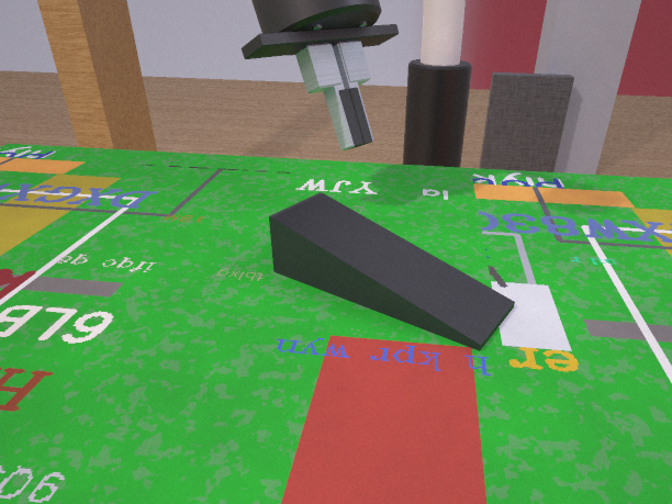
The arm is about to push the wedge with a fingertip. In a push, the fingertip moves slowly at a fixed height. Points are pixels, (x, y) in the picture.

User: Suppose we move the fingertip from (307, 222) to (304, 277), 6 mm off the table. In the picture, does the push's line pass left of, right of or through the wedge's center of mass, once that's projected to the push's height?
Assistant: Left of it

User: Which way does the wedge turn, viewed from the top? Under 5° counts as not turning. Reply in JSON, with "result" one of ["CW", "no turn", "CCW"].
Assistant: {"result": "CCW"}
